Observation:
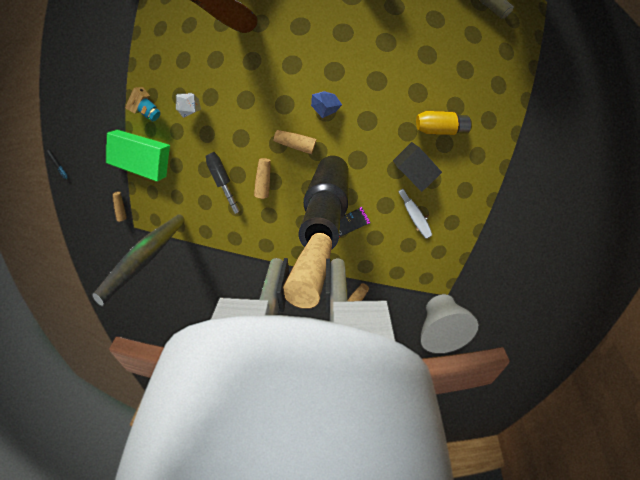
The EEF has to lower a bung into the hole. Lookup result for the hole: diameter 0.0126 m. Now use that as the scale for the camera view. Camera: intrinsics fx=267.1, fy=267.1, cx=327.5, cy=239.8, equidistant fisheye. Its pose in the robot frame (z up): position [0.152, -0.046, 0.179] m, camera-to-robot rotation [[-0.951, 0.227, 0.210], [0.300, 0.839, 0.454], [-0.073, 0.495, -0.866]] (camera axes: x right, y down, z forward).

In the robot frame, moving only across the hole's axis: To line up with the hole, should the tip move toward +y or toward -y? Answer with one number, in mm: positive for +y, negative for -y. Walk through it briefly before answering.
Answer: Move to the right ≈ -1.7 mm, along [-0.88, 0.47, 0.00]
Move away from the viewer ≈ -0.2 mm, along [0.47, 0.88, 0.00]
y: -1.7 × 0.47 + -0.2 × 0.88 = -1.0 mm
=> -1.0

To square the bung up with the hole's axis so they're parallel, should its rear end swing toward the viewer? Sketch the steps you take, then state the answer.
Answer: If it were straight, the bung would be seen about 31° from end-on
It's seen about 36° from end-on
Its rear end leans 36 - 31 = 5° away from the viewer, so its tip points toward the viewer
=> Yes

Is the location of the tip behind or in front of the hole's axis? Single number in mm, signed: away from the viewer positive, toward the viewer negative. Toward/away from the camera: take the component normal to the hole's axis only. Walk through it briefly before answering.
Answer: Tip at (321, 242), hole at (318, 235)
Gap along the axis ≈ 5.0 mm
Pushed straight in, it lands at (322, 237)
Its miss has a component of 0.3 px away from the viewer
Scale that way ≈ 1.94 px/mm
Offset = 0.3 / 1.94 = 0.2 mm
=> 0.2

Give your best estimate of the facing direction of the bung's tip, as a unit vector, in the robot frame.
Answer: [-0.14, -0.03, -0.99]

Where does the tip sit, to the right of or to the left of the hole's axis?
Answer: Right

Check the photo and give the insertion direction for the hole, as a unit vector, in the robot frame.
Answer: [0.00, 0.00, -1.00]

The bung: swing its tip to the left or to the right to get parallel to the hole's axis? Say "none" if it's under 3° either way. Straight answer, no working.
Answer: Left

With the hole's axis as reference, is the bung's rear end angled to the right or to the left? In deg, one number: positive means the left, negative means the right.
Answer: 6

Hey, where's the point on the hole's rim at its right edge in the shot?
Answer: (332, 238)

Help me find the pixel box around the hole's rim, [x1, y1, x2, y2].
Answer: [304, 223, 332, 247]

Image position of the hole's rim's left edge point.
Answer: (304, 233)

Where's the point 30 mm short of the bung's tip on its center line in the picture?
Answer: (302, 290)

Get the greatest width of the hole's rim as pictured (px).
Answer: 28 px

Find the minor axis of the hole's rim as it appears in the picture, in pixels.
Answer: 24 px

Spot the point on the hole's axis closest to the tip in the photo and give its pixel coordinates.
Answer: (317, 241)
